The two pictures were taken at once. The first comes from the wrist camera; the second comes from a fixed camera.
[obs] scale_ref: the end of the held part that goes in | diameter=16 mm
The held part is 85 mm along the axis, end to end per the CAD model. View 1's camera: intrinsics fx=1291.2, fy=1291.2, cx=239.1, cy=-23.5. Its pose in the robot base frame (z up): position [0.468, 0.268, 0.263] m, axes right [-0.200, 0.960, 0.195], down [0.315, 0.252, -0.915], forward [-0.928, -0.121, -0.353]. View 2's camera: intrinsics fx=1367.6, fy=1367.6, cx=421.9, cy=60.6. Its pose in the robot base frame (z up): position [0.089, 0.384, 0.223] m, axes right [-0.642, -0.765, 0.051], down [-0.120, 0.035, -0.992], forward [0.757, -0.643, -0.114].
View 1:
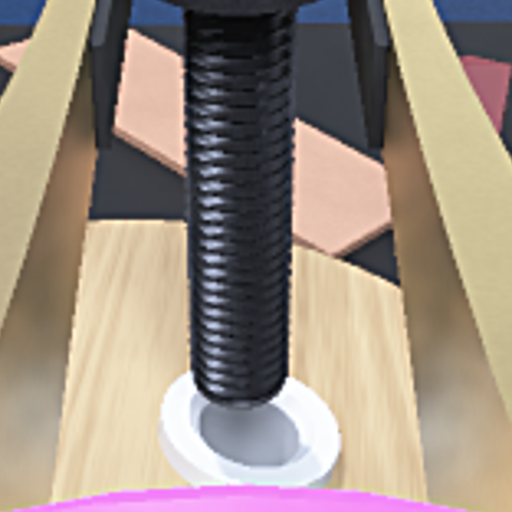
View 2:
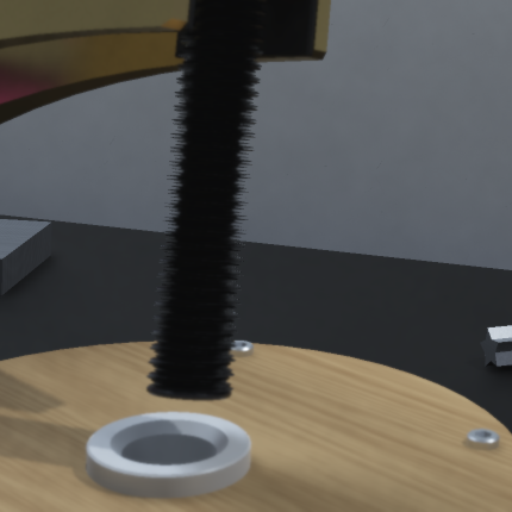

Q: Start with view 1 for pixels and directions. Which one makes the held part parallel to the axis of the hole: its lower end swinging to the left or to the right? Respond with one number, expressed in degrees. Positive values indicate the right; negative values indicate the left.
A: -10
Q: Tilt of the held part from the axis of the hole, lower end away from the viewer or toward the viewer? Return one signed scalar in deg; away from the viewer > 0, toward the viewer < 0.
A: +9
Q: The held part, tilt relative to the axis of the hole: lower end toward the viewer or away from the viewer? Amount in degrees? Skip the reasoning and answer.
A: 9 degrees away
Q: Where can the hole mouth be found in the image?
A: (252, 420)
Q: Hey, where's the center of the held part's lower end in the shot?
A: (239, 374)
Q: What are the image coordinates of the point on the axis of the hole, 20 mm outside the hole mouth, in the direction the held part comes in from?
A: (277, 318)
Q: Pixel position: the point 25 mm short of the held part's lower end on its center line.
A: (239, 250)
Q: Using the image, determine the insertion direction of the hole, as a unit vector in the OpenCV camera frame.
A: [-0.20, 0.92, 0.35]
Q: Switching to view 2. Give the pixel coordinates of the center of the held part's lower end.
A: (188, 394)
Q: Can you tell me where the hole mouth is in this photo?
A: (169, 441)
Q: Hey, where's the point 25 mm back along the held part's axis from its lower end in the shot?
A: (201, 255)
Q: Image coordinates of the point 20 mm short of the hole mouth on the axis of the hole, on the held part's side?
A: (173, 333)
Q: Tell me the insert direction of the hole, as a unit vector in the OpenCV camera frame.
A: [-0.05, 0.99, 0.11]
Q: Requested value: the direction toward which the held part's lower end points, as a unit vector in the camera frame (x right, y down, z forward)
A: [-0.08, 0.99, -0.11]
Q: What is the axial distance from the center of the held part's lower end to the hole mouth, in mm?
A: 8.0
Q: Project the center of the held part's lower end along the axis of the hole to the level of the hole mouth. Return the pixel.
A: (187, 437)
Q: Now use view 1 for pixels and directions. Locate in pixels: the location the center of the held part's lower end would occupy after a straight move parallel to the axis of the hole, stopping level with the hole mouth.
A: (229, 414)
